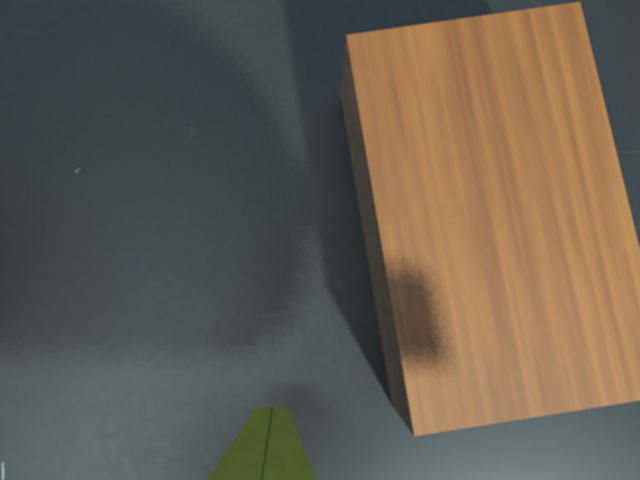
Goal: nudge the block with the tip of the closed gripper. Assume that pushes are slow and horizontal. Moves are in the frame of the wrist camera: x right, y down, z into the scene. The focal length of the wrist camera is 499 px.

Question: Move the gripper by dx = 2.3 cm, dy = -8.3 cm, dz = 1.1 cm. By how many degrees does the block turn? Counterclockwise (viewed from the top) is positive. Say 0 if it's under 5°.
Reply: -14

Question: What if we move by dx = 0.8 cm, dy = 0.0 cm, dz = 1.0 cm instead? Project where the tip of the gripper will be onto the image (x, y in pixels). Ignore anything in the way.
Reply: (311, 398)
